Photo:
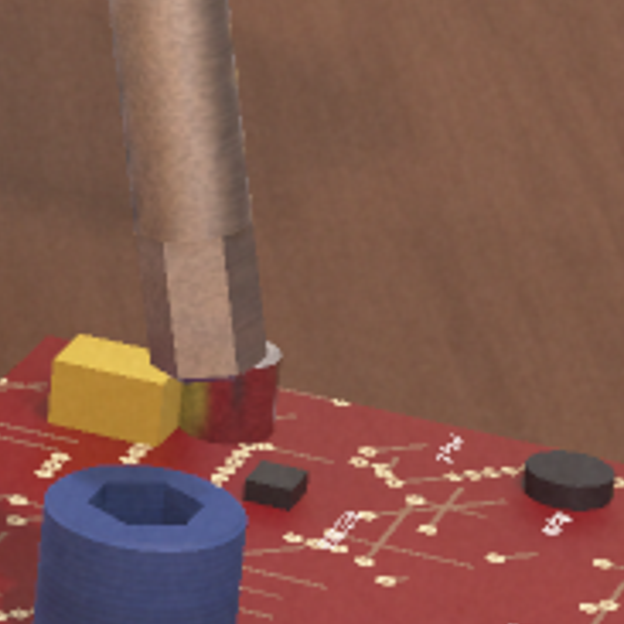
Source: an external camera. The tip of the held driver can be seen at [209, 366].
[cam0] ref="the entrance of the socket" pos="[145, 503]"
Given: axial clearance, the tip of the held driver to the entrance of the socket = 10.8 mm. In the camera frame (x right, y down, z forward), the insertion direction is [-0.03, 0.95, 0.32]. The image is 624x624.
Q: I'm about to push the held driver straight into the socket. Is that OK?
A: No. Swing the held driver's rear end 11° right and 2° to the near side, pivoting on its tip. Turn it 13° counterclockwise, as seen from its rear end. Shift the held driver 3.3 mm left and 1.2 mm to the far side. Then slide it straight in.
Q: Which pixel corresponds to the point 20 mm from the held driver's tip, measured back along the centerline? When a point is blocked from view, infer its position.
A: [177, 77]
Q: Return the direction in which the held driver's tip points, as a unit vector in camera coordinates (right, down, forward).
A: [0.15, 0.96, 0.24]
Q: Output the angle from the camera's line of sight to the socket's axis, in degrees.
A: 66°
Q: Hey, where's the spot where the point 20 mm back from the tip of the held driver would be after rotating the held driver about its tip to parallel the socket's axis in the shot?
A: [237, 82]
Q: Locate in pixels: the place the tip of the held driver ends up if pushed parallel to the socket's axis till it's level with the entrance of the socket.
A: [195, 516]
